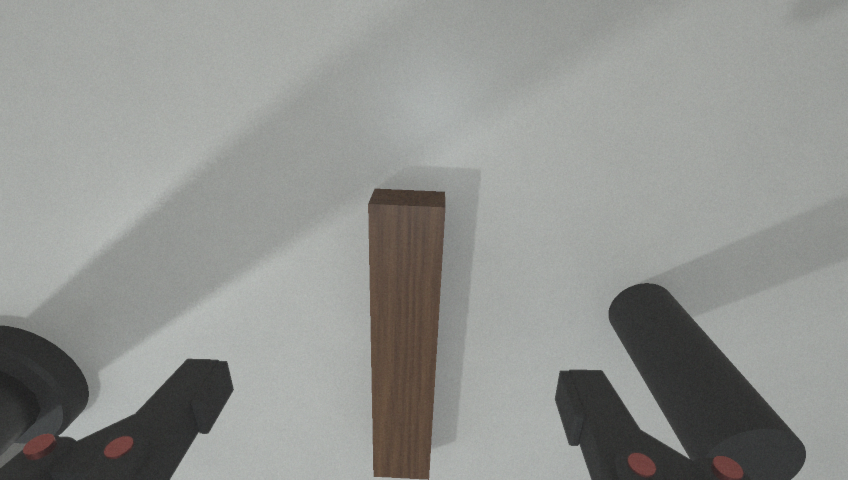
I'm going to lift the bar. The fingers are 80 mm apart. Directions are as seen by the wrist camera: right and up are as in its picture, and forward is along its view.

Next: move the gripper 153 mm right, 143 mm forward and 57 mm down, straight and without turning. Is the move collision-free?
No.
